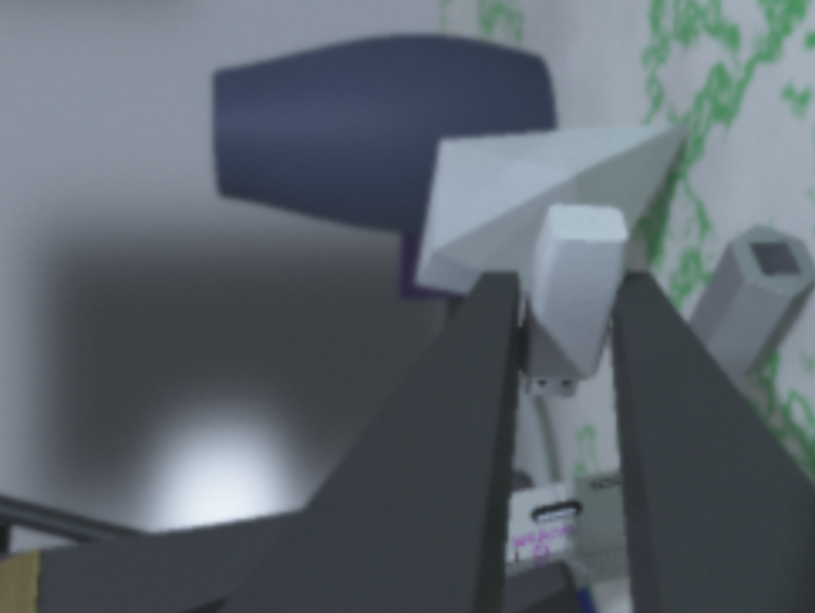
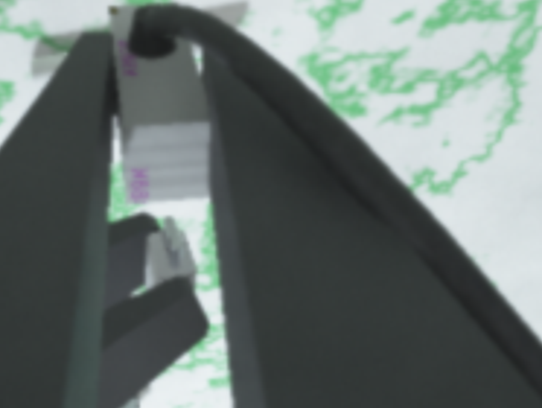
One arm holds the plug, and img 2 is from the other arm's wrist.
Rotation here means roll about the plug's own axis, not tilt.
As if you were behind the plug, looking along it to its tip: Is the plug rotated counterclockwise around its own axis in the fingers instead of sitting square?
yes
